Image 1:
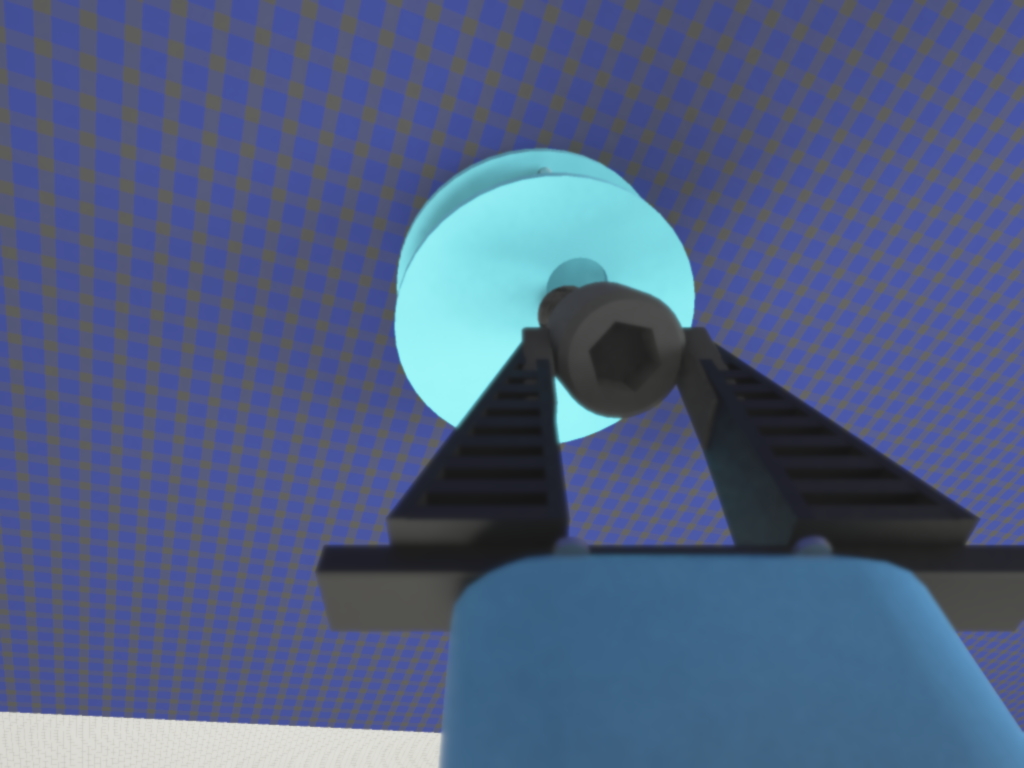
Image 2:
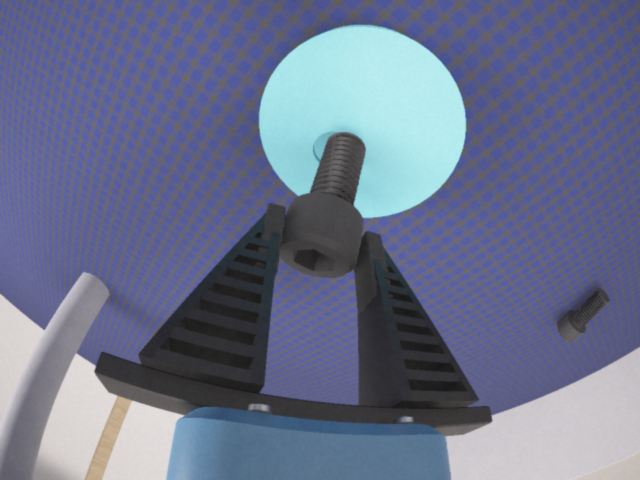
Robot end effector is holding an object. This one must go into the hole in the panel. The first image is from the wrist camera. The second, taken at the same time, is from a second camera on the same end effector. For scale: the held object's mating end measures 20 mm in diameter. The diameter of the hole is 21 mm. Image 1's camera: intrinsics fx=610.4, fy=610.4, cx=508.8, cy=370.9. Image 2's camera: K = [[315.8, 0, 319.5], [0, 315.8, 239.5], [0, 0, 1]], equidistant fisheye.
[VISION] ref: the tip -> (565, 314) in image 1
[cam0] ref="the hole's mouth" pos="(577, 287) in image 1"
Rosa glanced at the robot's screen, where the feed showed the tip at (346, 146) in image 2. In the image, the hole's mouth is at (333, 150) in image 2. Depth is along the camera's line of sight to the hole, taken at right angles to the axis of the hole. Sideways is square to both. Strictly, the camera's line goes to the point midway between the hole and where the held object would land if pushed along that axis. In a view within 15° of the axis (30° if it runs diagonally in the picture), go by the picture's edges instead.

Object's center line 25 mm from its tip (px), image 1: (584, 327)
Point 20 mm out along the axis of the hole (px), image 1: (591, 315)
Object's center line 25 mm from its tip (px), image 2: (335, 183)
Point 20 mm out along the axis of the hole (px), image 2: (328, 168)
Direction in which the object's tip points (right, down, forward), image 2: [0.24, -0.83, 0.51]
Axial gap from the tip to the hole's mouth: 5 mm
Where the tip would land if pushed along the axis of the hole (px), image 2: (347, 142)
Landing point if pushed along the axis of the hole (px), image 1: (562, 307)

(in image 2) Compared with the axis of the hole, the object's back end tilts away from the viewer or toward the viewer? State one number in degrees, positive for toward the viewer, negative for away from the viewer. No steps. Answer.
-18

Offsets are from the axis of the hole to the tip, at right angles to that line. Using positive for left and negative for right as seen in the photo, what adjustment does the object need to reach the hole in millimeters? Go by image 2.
+6 mm

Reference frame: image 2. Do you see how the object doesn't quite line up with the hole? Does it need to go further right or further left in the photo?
It needs to go further left.

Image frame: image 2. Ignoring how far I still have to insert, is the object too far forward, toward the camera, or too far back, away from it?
It's too far forward.

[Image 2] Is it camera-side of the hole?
Yes.

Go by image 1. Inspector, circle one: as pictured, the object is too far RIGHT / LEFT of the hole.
Left

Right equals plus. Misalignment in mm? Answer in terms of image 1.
-7 mm

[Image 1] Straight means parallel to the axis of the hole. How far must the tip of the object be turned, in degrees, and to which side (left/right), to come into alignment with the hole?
8 degrees, right

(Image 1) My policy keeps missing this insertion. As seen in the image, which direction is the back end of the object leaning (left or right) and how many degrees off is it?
Right, 8 degrees
